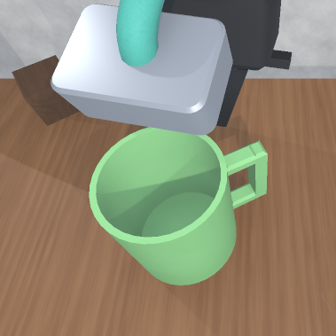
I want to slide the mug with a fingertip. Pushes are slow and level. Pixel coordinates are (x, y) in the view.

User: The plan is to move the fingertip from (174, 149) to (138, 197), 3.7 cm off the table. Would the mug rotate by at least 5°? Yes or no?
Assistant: Yes
